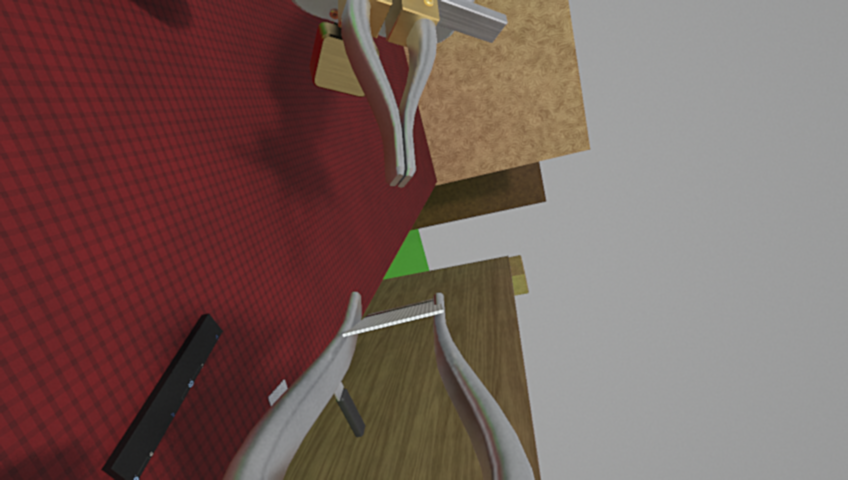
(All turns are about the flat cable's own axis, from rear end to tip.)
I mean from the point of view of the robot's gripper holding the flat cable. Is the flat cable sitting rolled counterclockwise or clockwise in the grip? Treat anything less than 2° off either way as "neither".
counterclockwise
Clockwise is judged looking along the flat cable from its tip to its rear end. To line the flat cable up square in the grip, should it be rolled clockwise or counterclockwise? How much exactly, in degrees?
counterclockwise, 14.2°
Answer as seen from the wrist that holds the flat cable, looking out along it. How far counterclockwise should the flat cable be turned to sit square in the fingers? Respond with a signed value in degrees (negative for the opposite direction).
-14.2
